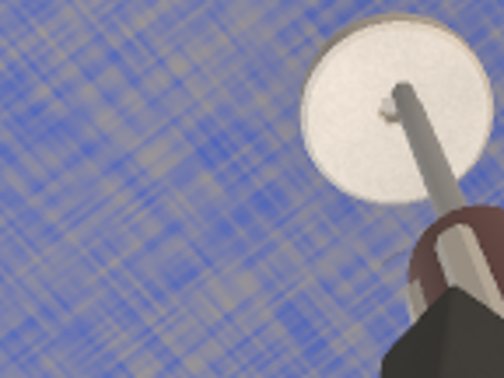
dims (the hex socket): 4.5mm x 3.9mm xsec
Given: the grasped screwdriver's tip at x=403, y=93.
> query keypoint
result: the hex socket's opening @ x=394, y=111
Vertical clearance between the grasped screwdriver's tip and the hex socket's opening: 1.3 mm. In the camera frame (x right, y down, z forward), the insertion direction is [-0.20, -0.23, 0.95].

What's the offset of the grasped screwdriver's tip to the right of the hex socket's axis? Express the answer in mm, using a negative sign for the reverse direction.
2.1
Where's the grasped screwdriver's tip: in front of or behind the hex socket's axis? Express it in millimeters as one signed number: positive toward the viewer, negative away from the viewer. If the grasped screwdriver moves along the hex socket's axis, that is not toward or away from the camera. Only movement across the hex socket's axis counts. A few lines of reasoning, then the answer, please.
Tip at x=403, y=93, hex socket at x=394, y=111
Gap along the axis ≈ 1.3 mm
Pushed straight in, it lands at x=402, y=90
Its miss has a component of 16.8 px toward the viewer
Scale that way ≈ 6.25 px/mm
Offset = 16.8 / 6.25 = 2.7 mm
Final answer: 2.7
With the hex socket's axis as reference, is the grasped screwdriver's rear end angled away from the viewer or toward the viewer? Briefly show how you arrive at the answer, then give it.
If it were straight, the grasped screwdriver would be seen about 19° from end-on
It's seen about 14° from end-on
Its rear end leans 19 - 14 = 5° toward the viewer, so its tip points away from the viewer
Final answer: Toward
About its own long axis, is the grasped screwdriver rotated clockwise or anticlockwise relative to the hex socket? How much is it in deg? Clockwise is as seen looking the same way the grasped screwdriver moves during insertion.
Unclear from this view: probably between 36° clockwise and 2° clockwise. A closer look or another angle would help.
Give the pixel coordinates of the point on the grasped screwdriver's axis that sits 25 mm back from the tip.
x=419, y=133
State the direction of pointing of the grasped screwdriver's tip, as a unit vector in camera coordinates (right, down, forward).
[-0.18, -0.14, 0.97]
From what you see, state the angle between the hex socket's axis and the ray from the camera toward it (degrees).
20
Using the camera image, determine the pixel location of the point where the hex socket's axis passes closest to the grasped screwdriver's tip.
x=395, y=113
